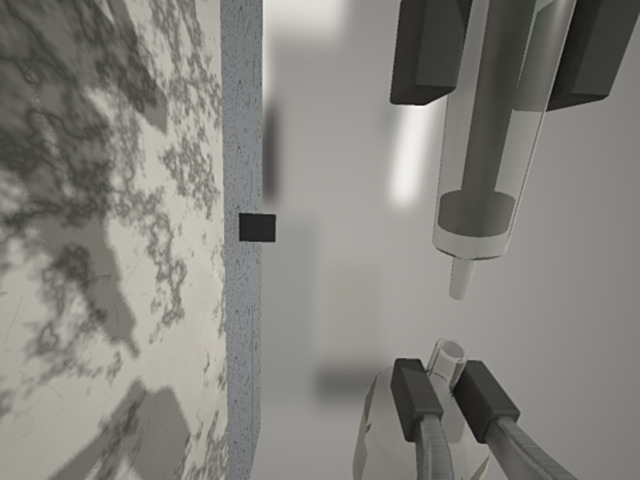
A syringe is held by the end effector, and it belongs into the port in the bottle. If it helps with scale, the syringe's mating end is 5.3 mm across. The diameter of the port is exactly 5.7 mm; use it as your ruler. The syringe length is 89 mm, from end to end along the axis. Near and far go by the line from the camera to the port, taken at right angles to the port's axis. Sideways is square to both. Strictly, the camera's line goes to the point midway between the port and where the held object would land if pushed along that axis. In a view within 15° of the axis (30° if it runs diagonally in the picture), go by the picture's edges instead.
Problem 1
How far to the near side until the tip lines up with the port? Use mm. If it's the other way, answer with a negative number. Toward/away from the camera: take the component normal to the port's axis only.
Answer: 7
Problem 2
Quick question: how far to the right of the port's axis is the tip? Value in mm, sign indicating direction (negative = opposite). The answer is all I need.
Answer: -3
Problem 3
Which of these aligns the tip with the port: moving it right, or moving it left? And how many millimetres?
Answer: 3 mm right
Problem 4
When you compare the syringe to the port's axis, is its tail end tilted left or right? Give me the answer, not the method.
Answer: left
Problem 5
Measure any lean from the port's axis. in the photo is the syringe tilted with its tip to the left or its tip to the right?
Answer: right
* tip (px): (457, 295)
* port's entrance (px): (452, 349)
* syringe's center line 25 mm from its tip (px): (473, 209)
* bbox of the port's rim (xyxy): [440, 340, 463, 358]
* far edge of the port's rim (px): (454, 342)
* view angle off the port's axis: 46.7°
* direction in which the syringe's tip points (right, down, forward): [0.12, 0.87, 0.49]
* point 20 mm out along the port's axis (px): (476, 290)
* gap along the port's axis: 12 mm
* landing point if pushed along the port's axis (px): (445, 326)
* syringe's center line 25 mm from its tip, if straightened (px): (490, 208)
